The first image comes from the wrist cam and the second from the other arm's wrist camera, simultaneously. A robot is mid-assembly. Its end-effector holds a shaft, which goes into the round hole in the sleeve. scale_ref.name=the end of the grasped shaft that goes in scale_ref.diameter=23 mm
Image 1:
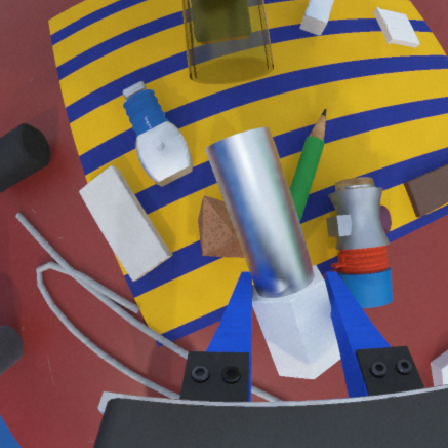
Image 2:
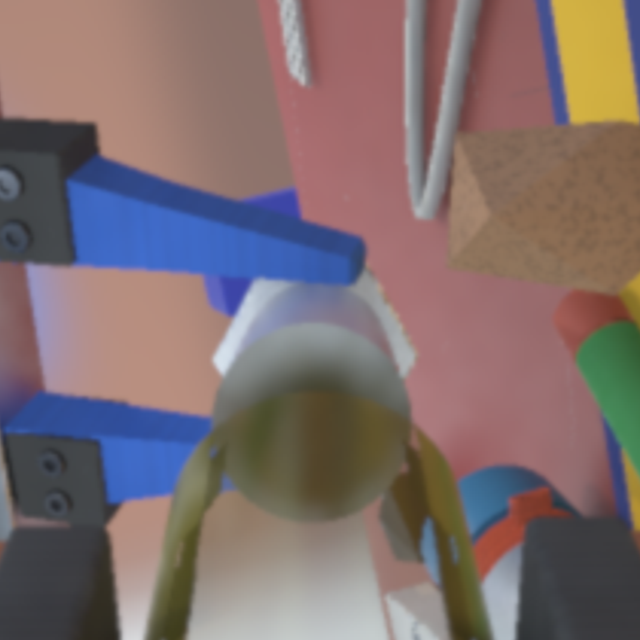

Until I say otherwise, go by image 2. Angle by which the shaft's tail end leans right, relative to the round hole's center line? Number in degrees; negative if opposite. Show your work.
Leading end at (311, 425)
50 mm back along its center line: (315, 363)
If it were straight, that would be at (310, 294)
The difference has a component of 3.9 px right
At about 6.73 px/mm, that's 3.9 / 6.73 = 0.6 mm
Its tail end leans asin(0.6 / 50) = 1° that way, so its leading end points left
Answer: 1
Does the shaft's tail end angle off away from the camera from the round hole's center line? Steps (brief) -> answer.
Leading end at (311, 425)
50 mm back along its center line: (315, 363)
If it were straight, that would be at (310, 294)
The difference has a component of 67.2 px away from the camera
At about 6.57 px/mm, that's 67.2 / 6.57 = 10.2 mm
Its tail end leans asin(10.2 / 50) = 12° that way, so its leading end points toward the camera
Answer: yes
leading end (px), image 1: (237, 138)
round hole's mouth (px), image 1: (231, 71)
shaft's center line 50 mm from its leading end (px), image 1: (281, 269)
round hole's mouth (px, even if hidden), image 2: (316, 531)
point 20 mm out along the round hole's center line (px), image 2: (314, 449)
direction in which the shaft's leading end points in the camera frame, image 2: [-0.04, 0.34, -0.94]
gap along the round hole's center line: 24.7 mm
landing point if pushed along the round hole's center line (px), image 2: (312, 523)
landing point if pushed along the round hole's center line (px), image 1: (228, 71)
